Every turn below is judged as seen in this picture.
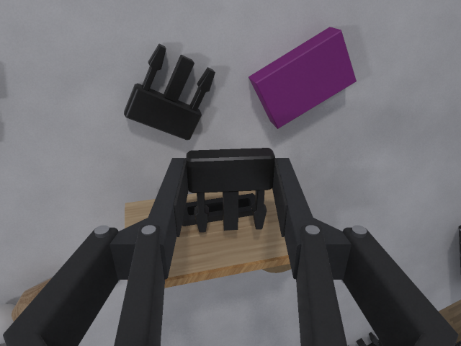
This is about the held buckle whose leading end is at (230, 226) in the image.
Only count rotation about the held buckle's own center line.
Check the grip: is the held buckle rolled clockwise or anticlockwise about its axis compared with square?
anticlockwise
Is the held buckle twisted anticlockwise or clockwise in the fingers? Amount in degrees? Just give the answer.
anticlockwise, 4 degrees
